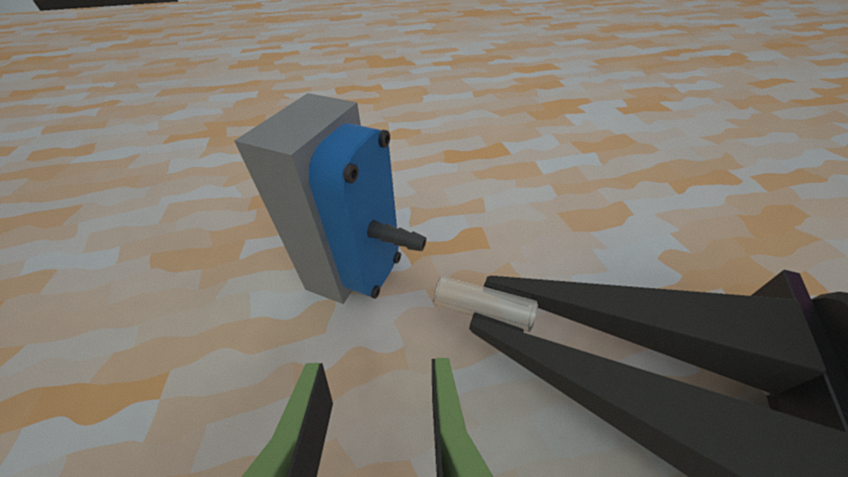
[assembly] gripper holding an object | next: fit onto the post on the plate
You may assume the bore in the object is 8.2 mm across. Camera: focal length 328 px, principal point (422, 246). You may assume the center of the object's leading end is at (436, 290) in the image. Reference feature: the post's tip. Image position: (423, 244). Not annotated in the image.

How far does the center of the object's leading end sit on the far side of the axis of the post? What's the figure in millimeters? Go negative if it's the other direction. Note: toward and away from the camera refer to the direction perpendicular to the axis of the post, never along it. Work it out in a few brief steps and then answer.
Leading end at (436, 290), post at (423, 244)
Gap along the axis ≈ 9.4 mm
Pushed straight on, it lands at (415, 282)
Its miss has a component of 4.4 px to the far side
Scale that way ≈ 0.65 px/mm
Offset = 4.4 / 0.65 = 6.8 mm
Final answer: 6.8

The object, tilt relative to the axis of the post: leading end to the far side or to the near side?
near side

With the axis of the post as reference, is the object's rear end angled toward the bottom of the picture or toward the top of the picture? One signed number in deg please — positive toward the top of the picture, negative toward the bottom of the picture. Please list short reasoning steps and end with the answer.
Leading end at (436, 290)
30 mm back along its center line: (510, 310)
If it were straight, that would be at (509, 314)
The difference has a component of 3.9 px toward the top of the picture
At about 2.58 px/mm, that's 3.9 / 2.58 = 1.5 mm
Its rear end leans asin(1.5 / 30) = 3° that way, so its leading end points toward the bottom of the picture
Final answer: 3
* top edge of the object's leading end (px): (440, 275)
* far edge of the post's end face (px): (425, 245)
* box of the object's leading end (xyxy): [432, 275, 440, 304]
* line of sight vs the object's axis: 84°
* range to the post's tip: 13.2 cm
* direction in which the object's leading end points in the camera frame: [-0.95, -0.24, 0.18]
